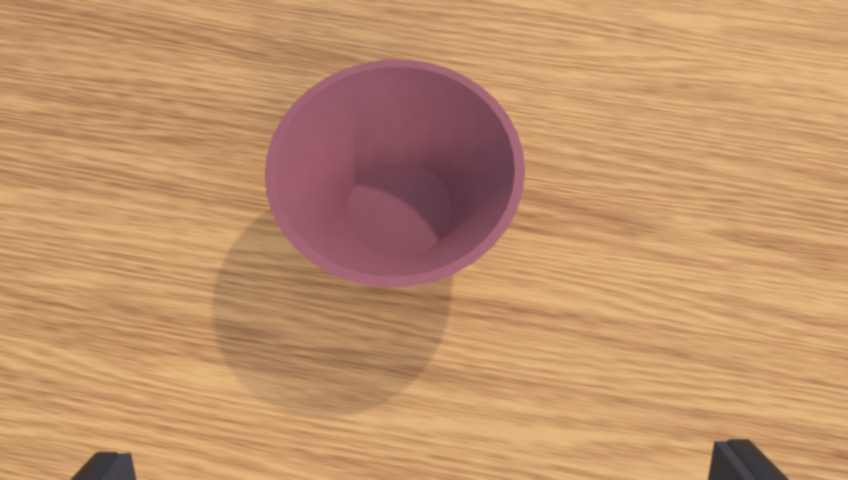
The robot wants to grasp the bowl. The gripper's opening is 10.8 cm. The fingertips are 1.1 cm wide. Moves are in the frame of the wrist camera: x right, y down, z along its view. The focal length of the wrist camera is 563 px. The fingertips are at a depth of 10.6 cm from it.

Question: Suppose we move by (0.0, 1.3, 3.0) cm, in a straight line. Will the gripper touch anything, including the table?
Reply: No.
